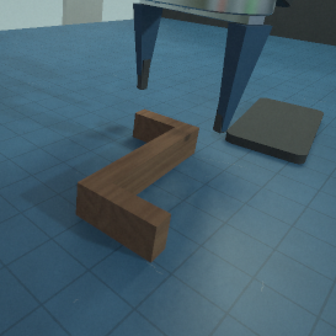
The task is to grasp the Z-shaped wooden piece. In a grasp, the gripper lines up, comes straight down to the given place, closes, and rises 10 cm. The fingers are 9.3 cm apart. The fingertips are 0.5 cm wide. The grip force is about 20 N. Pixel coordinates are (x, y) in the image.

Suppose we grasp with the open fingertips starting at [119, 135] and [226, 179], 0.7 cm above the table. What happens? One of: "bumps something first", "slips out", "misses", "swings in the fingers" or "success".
success
